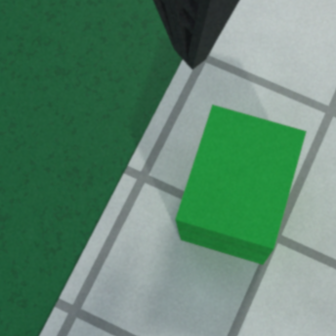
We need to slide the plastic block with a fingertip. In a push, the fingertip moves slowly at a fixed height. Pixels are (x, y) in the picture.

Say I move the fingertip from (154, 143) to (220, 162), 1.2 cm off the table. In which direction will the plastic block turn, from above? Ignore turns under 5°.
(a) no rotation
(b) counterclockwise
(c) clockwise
c
